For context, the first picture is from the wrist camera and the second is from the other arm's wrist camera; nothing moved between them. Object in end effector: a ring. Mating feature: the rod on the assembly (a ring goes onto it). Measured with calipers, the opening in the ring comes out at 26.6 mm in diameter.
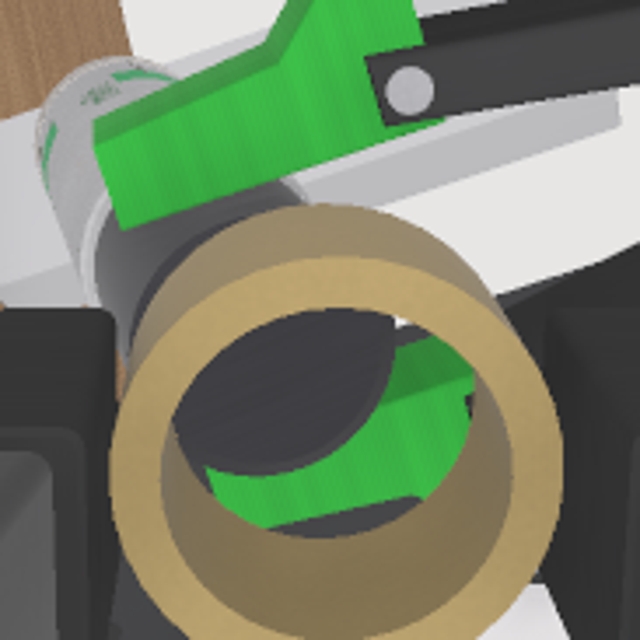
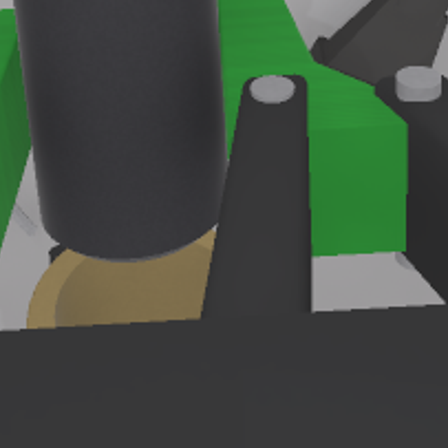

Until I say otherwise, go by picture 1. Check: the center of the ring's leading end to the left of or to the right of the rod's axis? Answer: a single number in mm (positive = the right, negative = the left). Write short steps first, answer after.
Leading end at (321, 396), rod at (267, 354)
Gap along the axis ≈ 13.5 mm
Pushed straight on, it lands at (291, 355)
Its miss has a component of 23.6 px to the right
Scale that way ≈ 10.42 px/mm
Offset = 23.6 / 10.42 = 2.3 mm
So: 2.3

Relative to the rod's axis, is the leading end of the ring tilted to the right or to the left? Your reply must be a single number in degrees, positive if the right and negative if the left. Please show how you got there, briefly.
Leading end at (321, 396)
20 mm back along its center line: (335, 472)
If it were straight, that would be at (378, 472)
The difference has a component of 42.4 px to the left
At about 12.83 px/mm, that's 42.4 / 12.83 = 3.3 mm
Its rear end leans asin(3.3 / 20) = 9° that way, so its leading end points to the right
So: 9
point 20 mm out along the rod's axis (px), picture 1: (312, 418)
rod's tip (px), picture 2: (136, 211)
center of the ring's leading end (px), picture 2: (150, 305)
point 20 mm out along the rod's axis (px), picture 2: (148, 334)
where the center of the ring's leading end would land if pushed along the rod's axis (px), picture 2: (142, 220)
